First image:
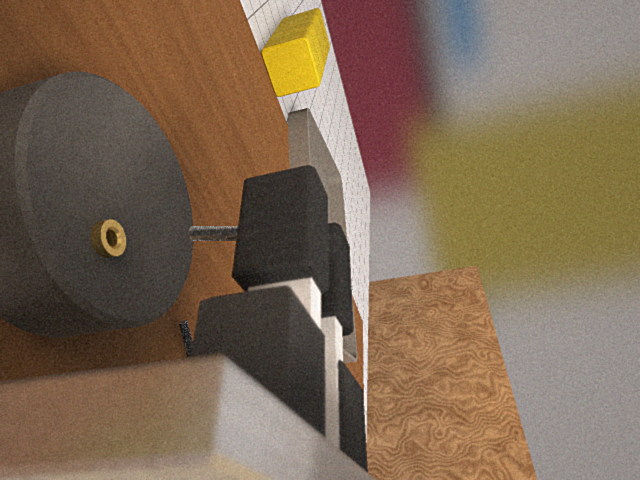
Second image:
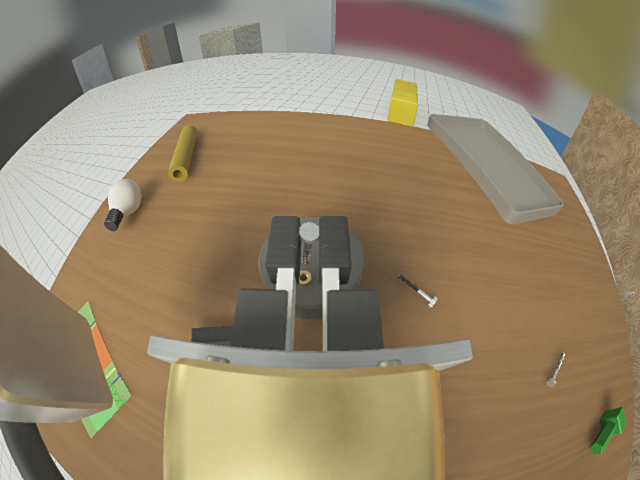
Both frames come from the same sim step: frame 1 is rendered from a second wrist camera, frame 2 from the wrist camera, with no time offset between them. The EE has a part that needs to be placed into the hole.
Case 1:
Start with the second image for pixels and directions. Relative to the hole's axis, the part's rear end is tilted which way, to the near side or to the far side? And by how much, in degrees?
near side, 9 deg

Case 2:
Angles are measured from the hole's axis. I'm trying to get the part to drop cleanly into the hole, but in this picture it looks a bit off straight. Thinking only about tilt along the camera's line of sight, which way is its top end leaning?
Toward the camera

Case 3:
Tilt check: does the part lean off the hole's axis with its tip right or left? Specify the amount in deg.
left, 4 deg

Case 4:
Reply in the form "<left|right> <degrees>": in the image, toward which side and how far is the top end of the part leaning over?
right 4

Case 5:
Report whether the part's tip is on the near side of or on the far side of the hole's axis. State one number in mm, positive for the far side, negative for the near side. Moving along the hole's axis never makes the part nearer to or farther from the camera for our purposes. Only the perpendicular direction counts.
-1.4

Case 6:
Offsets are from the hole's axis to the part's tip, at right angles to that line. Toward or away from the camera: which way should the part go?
Away from the camera

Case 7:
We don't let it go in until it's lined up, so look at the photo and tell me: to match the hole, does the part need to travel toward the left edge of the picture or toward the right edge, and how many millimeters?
Toward the left edge, 1.8 mm

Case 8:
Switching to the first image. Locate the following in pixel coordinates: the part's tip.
(192, 233)

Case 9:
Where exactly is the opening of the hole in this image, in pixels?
(113, 237)

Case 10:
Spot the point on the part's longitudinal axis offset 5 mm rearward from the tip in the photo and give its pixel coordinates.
(215, 233)

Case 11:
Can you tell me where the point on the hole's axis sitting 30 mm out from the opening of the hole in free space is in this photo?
(249, 210)

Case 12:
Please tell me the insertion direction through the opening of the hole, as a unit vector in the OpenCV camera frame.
[-0.96, 0.17, 0.24]

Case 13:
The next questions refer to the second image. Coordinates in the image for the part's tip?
(305, 261)

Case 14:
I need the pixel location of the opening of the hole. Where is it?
(303, 277)

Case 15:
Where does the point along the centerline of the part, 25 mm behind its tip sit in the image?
(309, 233)

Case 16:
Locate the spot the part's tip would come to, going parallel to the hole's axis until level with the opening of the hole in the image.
(307, 279)

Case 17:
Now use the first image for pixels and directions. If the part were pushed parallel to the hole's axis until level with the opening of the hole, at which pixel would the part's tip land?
(118, 247)

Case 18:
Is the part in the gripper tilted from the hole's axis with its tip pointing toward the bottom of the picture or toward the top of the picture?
up
